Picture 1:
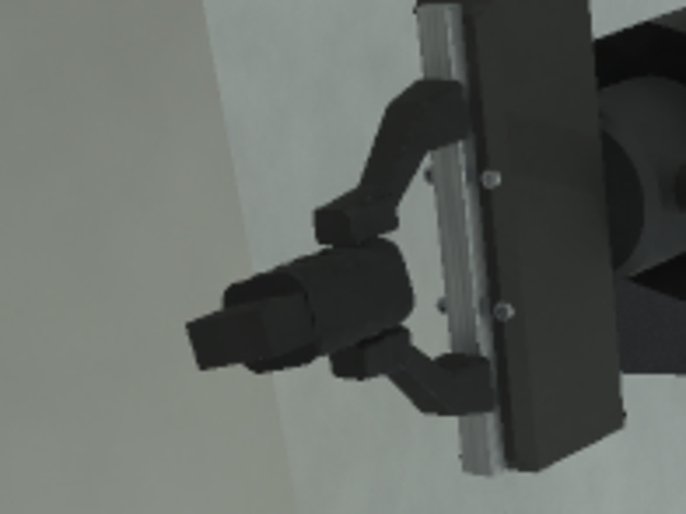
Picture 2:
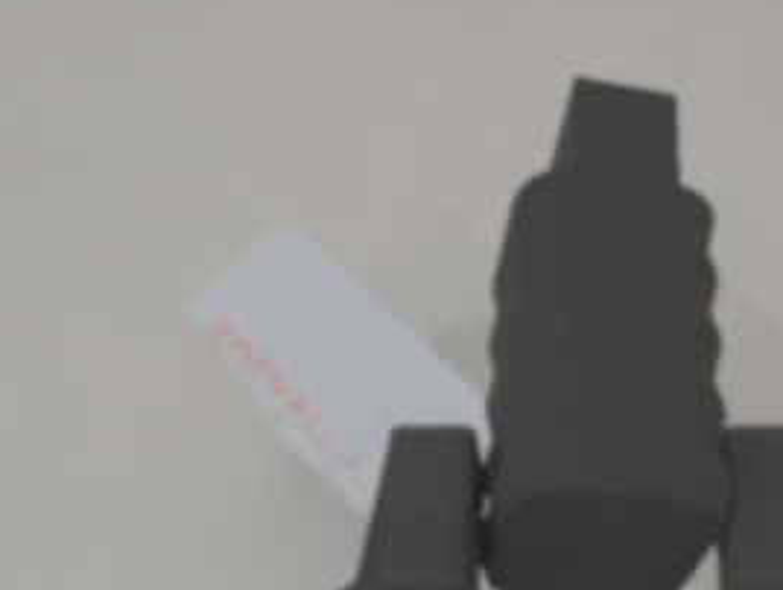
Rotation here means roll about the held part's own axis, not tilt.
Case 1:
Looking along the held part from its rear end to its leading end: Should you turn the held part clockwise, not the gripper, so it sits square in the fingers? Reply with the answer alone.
no
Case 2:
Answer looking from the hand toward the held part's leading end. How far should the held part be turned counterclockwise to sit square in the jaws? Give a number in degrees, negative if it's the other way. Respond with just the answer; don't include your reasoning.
13
